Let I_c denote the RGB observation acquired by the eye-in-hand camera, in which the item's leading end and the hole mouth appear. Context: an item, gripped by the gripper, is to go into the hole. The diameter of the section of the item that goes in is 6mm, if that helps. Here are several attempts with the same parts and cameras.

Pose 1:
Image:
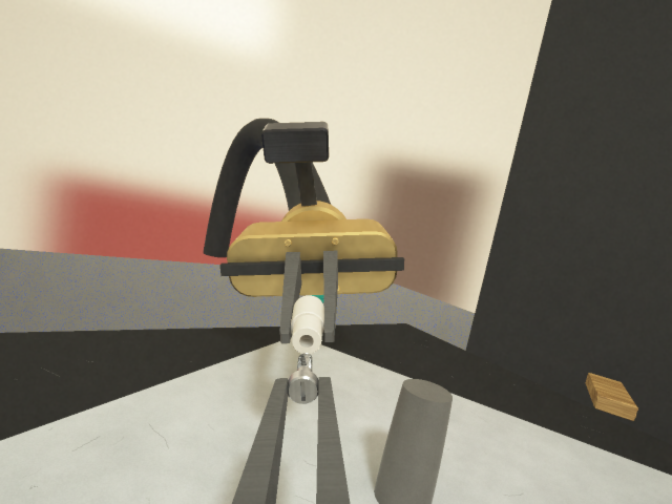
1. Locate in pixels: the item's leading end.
(305, 358)
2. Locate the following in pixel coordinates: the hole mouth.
(306, 341)
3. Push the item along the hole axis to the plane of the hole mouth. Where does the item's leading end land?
(306, 341)

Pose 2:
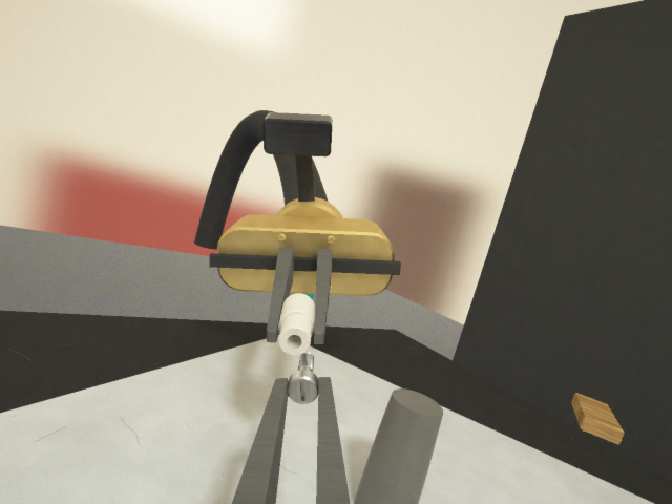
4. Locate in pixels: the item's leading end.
(307, 358)
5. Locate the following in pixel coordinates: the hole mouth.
(294, 341)
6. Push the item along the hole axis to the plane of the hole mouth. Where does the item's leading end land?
(307, 351)

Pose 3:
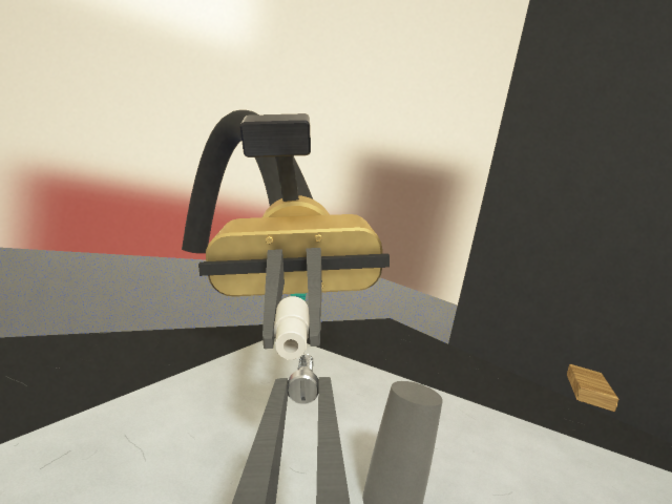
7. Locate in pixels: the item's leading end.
(306, 360)
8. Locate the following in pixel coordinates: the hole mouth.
(290, 346)
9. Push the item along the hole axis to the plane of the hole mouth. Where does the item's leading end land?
(306, 351)

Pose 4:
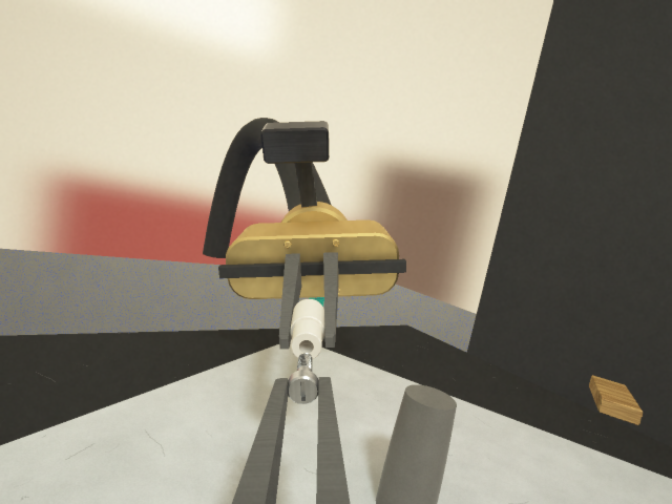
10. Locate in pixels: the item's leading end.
(305, 358)
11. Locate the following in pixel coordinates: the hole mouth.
(306, 346)
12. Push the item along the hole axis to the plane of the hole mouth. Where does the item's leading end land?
(306, 346)

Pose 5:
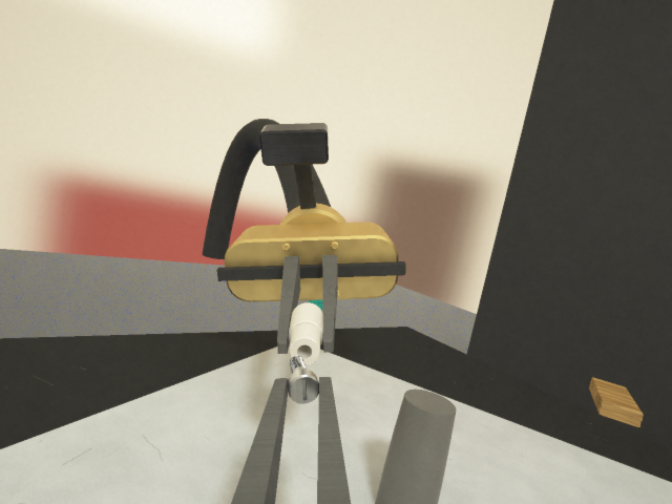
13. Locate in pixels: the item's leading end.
(296, 361)
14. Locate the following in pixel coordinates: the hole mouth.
(304, 351)
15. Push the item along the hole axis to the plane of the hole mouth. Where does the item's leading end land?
(297, 351)

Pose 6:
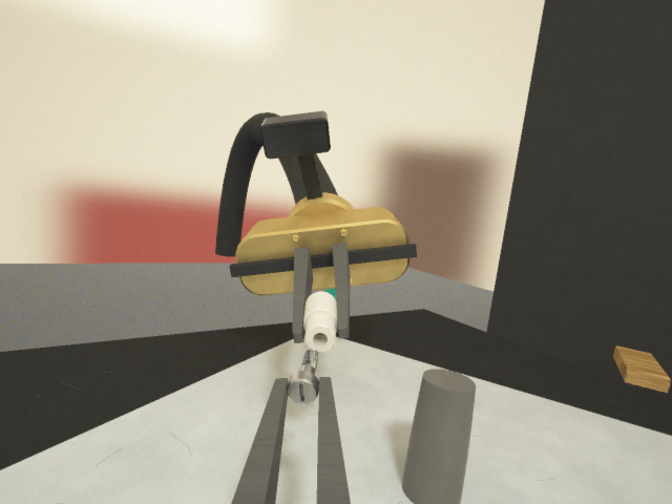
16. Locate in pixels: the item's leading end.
(312, 354)
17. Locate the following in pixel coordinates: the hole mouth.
(320, 339)
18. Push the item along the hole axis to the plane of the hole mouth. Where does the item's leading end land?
(313, 340)

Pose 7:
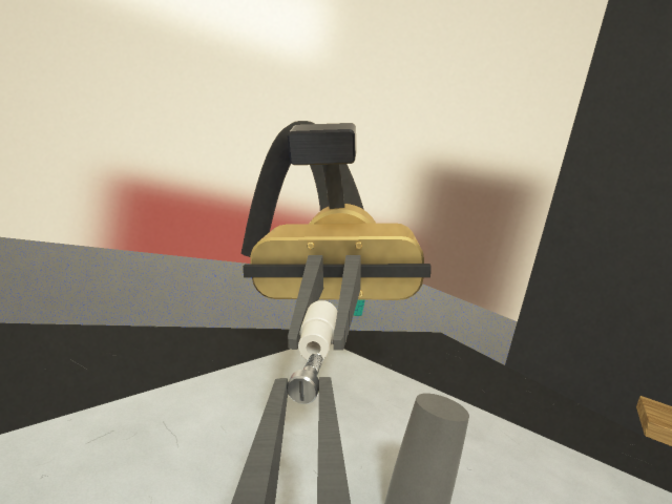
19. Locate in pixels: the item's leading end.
(316, 359)
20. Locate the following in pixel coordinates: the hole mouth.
(313, 348)
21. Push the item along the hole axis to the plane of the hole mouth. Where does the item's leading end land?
(319, 347)

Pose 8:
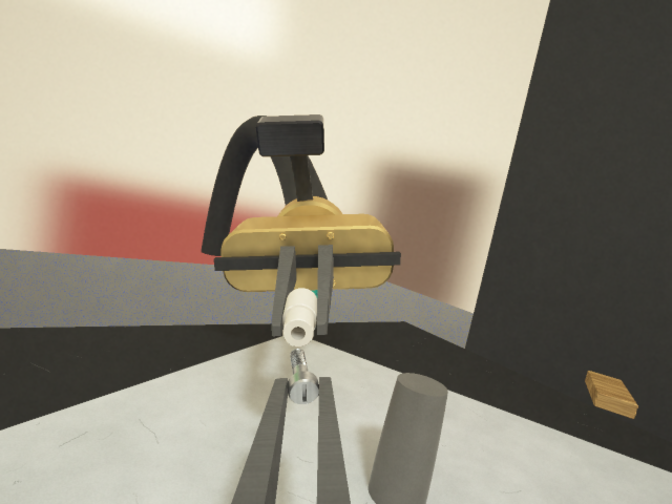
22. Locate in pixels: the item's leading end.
(297, 353)
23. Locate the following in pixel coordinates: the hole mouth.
(298, 333)
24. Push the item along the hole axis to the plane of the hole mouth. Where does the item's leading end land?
(299, 339)
